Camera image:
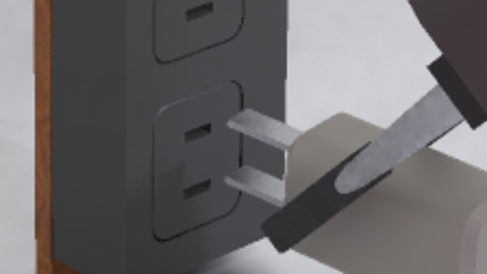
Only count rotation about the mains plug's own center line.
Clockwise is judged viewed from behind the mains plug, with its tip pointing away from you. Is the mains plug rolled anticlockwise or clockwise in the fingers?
Clockwise
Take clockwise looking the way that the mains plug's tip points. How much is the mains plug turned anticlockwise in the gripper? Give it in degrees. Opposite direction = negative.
-12
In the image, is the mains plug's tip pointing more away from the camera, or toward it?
Away
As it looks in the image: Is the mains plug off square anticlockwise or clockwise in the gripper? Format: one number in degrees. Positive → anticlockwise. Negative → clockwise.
-12
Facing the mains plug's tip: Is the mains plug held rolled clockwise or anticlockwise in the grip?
Anticlockwise
